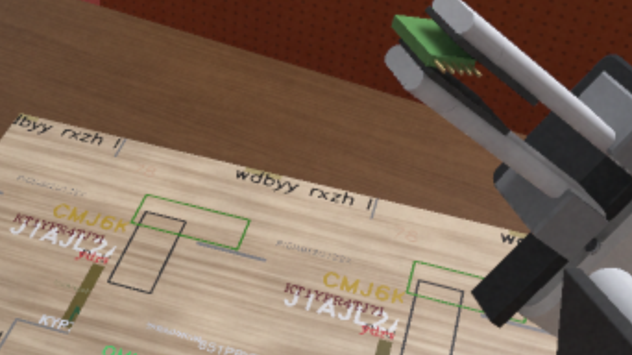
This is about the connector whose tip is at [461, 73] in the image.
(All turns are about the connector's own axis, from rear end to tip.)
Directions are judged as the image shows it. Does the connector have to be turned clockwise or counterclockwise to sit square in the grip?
clockwise
